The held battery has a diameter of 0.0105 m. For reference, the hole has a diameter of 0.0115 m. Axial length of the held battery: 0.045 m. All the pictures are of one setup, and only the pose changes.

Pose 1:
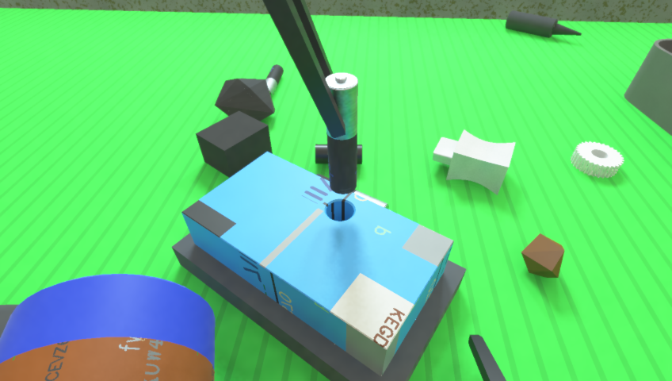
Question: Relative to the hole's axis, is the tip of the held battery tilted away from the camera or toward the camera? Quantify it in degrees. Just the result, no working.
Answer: Away, 2 degrees
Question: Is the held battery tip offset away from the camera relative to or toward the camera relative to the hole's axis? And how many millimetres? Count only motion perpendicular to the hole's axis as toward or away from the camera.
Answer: Away, 1.4 mm
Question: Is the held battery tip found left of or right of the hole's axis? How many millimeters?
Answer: Right, 1.2 mm
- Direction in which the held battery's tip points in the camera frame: [0.03, 0.71, 0.70]

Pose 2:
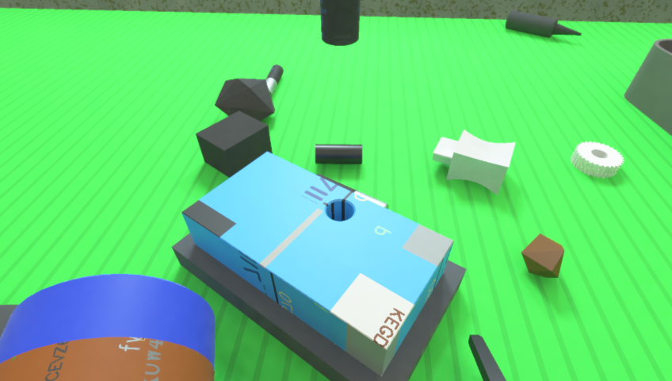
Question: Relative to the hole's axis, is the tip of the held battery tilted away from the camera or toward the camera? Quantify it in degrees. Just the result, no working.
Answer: 0 degrees
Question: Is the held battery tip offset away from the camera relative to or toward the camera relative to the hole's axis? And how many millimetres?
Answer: 0.0 mm
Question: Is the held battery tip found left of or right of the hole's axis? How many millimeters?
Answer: 0.0 mm
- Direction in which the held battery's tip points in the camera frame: [0.01, 0.73, 0.68]
